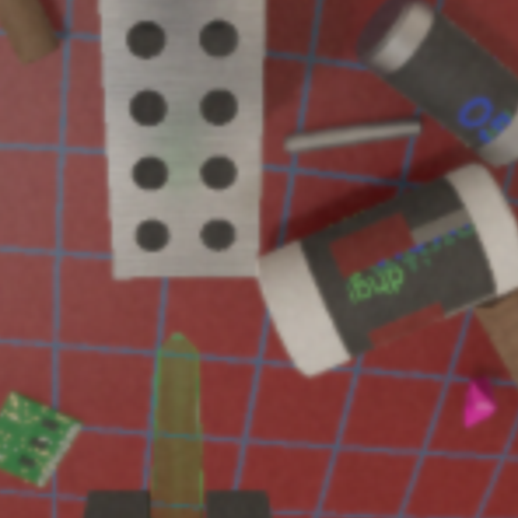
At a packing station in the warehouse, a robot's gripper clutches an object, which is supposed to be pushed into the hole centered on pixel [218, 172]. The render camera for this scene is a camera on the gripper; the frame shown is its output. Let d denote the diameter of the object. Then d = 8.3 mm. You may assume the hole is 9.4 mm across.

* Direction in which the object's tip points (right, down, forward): [0.00, -0.56, 0.83]
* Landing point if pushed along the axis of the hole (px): [177, 251]
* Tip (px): [177, 337]
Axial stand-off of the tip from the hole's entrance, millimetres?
Can't tell exactly from this far: roughly 28 to 49 mm. A closer look would help.
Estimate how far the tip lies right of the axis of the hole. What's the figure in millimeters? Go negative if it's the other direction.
-11.5
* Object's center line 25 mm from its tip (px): [177, 407]
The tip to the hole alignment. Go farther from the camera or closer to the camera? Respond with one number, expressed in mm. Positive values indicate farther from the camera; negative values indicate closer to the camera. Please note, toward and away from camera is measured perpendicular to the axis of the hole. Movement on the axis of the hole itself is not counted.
-20.9
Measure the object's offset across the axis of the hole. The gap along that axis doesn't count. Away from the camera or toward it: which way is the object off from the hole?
away
